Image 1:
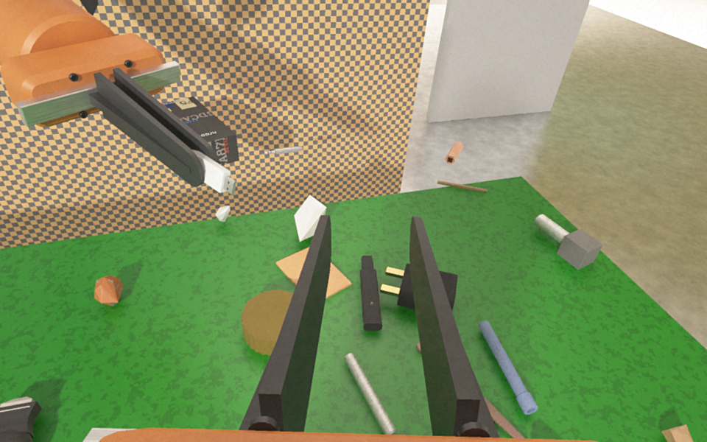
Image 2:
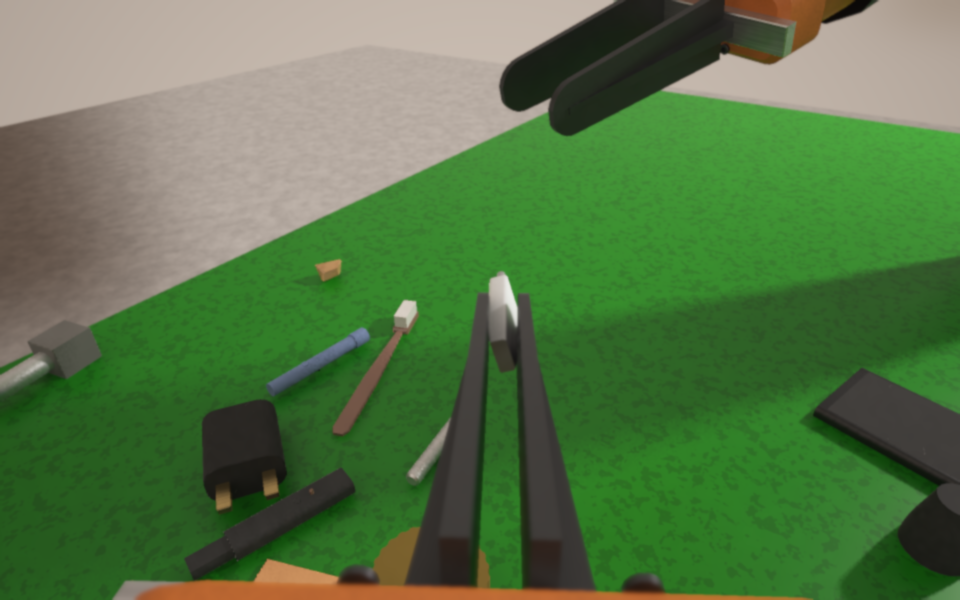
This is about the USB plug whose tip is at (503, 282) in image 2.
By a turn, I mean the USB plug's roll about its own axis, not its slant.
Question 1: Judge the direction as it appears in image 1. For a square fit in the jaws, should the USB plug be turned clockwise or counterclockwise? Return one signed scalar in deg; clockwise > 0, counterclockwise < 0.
-16
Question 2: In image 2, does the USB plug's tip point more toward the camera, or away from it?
Away
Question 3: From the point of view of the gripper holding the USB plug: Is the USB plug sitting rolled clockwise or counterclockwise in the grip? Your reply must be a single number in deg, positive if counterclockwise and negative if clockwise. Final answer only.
16
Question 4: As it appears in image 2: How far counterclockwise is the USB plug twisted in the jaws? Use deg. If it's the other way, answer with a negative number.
16
